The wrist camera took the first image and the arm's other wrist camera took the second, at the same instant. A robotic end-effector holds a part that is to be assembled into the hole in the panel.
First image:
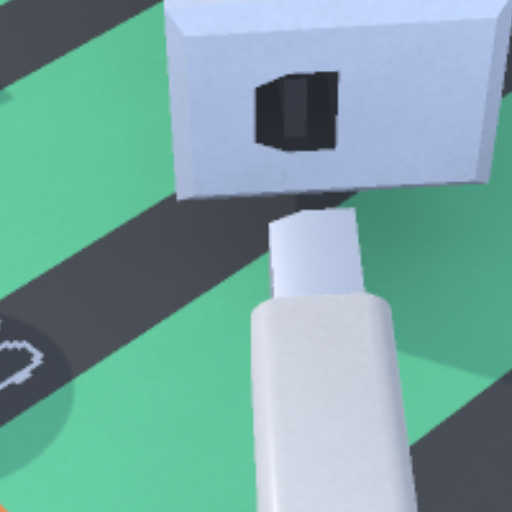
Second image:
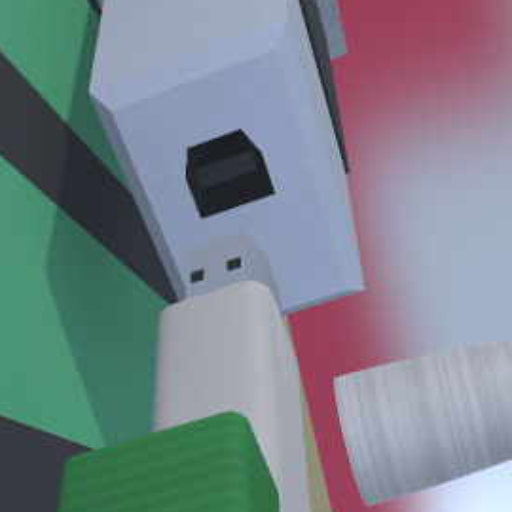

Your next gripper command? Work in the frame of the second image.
It's lined up and straight, so guide it straight in.
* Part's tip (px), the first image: [310, 245]
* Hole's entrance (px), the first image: [295, 113]
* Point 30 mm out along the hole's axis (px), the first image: [317, 329]
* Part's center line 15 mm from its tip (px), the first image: [321, 365]
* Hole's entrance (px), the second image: [226, 173]
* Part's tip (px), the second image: [228, 271]
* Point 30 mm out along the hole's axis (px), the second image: [228, 335]
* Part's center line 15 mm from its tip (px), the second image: [229, 363]
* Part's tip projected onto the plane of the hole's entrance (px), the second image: [226, 174]
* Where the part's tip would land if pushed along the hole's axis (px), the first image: [297, 113]

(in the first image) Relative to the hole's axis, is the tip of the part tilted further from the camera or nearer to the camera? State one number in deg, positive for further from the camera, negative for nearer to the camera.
0
